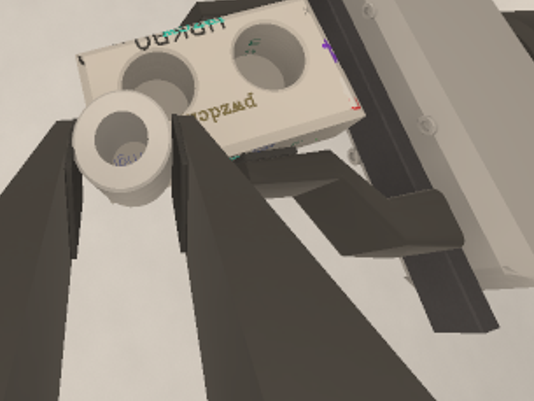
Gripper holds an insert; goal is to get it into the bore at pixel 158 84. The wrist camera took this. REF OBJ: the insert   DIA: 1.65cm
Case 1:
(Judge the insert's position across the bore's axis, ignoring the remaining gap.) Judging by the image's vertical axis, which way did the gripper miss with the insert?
Down
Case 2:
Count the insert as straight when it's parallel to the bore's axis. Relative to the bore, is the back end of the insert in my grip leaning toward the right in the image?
No
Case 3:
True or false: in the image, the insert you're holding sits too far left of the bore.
True
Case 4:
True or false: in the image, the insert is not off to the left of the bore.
False
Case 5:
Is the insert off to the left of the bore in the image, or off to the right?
It's off to the left.
